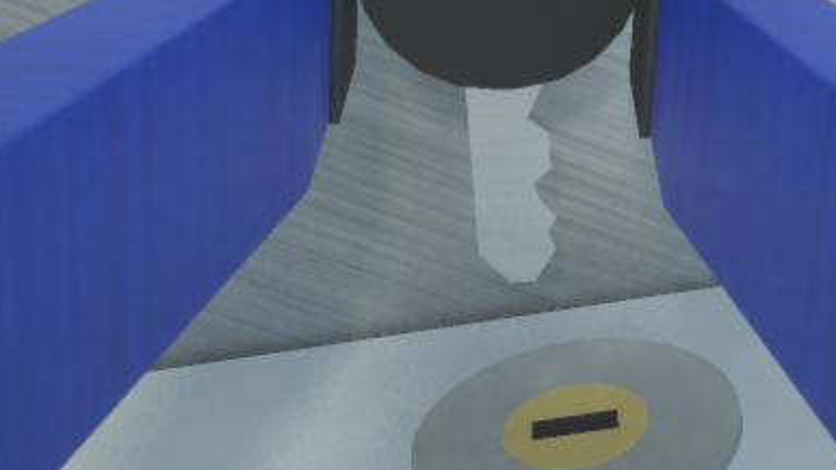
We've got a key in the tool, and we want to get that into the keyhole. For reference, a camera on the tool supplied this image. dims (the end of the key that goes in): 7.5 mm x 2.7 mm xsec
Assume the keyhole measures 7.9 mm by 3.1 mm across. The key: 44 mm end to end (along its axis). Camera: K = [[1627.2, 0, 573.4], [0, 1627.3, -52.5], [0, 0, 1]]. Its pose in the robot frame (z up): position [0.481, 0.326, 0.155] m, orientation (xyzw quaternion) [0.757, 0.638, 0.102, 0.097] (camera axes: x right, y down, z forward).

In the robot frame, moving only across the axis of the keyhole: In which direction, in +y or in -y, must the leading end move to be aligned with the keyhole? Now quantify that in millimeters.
3 mm +y
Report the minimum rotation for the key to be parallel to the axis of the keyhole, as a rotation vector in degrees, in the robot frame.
[0, 0, 5]
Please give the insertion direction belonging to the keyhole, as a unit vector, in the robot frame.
[1.00, -0.02, 0.00]
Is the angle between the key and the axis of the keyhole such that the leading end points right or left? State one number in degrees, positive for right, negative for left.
-5
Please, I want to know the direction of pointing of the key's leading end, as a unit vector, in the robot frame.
[0.99, -0.11, 0.01]
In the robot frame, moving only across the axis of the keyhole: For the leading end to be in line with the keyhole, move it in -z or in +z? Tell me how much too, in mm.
4 mm +z
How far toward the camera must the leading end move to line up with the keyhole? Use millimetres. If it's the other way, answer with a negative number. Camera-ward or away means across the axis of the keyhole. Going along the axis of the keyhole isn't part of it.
4
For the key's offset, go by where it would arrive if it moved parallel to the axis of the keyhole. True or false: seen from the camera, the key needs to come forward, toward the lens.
True
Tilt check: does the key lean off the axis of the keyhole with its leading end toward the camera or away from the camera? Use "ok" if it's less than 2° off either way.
ok
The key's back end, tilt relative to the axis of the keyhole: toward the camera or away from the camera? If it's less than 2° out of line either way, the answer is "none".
none
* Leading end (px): [523, 274]
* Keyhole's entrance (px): [575, 424]
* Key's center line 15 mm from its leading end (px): [511, 121]
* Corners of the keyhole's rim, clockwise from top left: [532, 421], [617, 409], [619, 428], [532, 441]
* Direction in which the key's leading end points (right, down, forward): [0.06, 0.96, 0.27]
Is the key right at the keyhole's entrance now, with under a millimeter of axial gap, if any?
No
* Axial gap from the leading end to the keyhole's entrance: 14 mm
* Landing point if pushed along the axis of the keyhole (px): [545, 404]
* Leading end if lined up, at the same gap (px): [552, 291]
